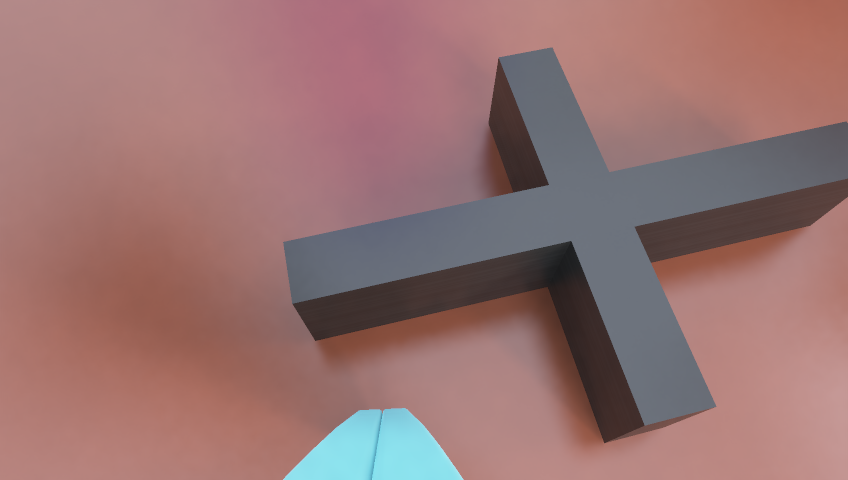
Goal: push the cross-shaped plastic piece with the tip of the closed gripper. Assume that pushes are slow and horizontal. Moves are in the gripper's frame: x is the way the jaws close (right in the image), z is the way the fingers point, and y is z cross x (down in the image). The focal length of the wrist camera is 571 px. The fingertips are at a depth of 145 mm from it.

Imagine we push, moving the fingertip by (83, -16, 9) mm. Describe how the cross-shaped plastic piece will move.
It slides, and turns counterclockwise by about 30° (seen from above).
